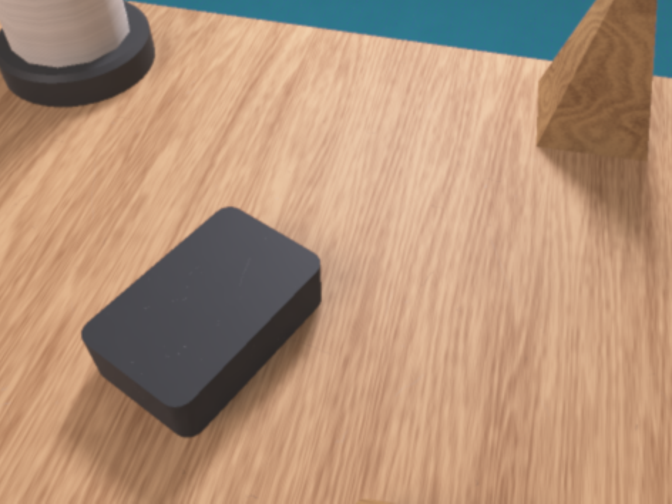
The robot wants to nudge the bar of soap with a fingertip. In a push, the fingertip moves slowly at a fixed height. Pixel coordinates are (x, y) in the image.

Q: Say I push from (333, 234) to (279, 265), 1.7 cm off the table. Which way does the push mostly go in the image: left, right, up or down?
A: left

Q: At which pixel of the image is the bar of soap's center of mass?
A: (210, 313)

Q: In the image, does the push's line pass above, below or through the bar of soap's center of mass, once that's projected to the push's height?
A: Through it

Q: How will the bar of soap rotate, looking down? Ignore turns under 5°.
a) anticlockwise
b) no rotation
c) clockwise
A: b
